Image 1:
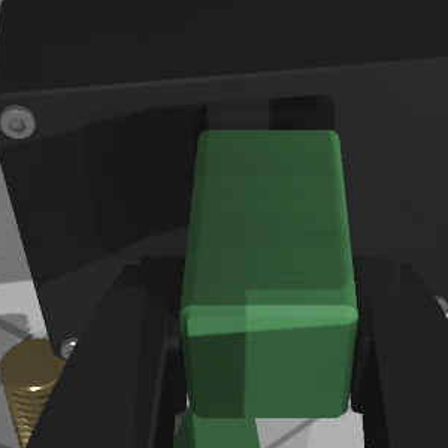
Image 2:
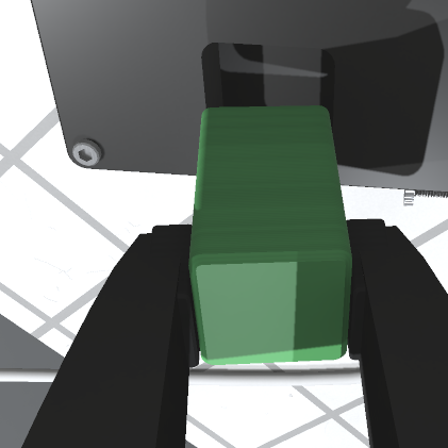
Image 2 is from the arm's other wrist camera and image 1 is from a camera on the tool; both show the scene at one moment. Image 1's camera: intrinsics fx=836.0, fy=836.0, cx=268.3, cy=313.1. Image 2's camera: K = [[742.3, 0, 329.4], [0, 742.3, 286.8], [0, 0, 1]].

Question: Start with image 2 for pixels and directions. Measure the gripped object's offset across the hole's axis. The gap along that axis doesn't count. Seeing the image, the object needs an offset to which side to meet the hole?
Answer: The left
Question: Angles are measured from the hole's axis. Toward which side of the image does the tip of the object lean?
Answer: Left
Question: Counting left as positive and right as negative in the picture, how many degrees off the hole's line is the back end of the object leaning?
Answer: -9.1°
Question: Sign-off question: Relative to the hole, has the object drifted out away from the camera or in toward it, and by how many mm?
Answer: Out away from the camera, 3.9 mm
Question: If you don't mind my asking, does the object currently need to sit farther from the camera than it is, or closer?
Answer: closer
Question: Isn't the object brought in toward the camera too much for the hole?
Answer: No
